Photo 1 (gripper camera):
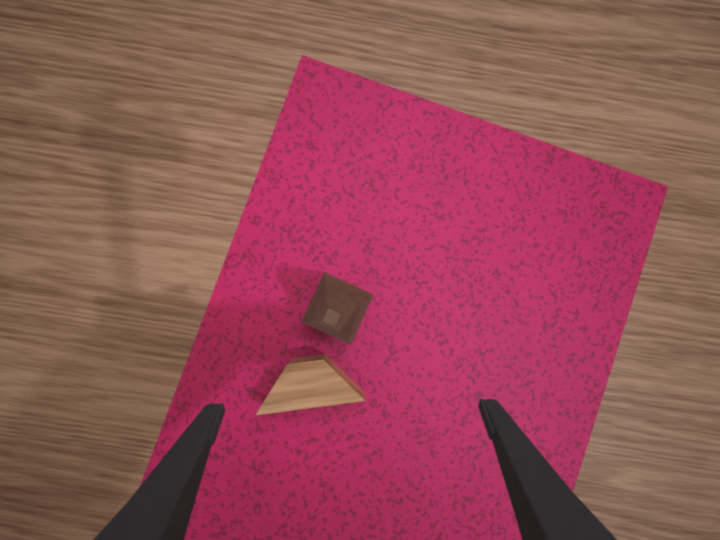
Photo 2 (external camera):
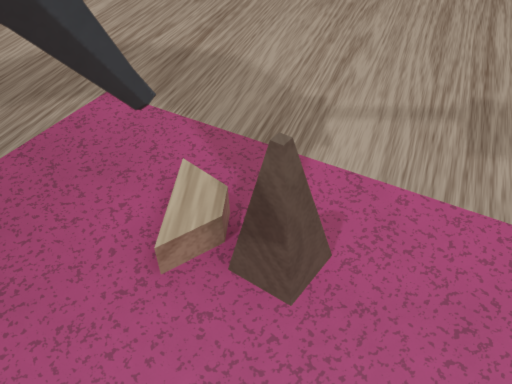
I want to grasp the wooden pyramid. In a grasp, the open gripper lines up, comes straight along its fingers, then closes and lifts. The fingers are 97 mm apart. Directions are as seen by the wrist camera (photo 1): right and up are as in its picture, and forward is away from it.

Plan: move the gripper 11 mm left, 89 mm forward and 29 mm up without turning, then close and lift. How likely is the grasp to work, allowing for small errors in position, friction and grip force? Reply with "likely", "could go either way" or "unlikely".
likely
